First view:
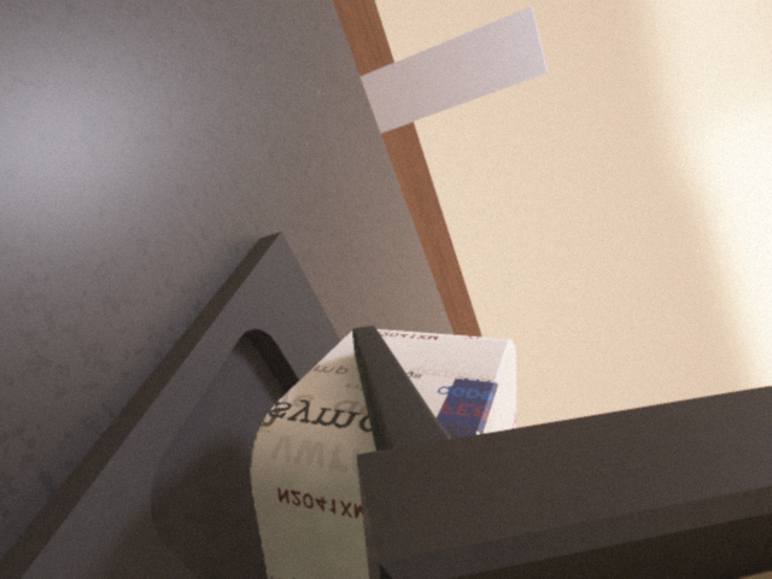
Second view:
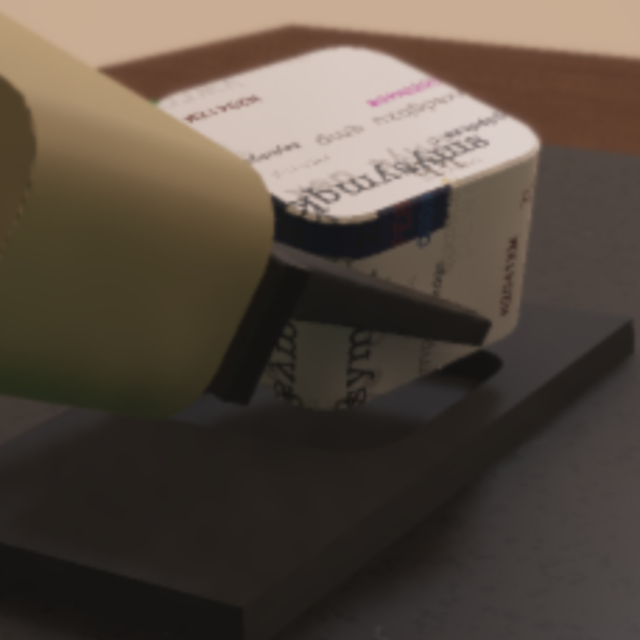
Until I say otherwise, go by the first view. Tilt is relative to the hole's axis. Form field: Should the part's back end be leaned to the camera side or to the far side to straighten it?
The back end should be leaned 5° to the camera side.
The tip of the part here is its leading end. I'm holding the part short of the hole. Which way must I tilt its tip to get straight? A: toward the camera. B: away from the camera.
B
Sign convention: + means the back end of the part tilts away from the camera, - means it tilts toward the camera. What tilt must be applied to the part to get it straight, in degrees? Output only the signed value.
-5
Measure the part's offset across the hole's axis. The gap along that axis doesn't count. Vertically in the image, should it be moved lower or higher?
Higher
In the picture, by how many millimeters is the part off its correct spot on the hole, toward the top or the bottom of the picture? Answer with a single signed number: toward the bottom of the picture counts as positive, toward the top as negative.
+0.9 mm
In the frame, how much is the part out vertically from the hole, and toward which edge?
0.9 mm, toward the bottom edge
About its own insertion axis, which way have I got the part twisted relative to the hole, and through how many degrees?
Clockwise, through 16 degrees.
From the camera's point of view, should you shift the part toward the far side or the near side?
The near side
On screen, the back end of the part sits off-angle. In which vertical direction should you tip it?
Up
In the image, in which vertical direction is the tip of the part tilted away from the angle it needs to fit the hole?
Up
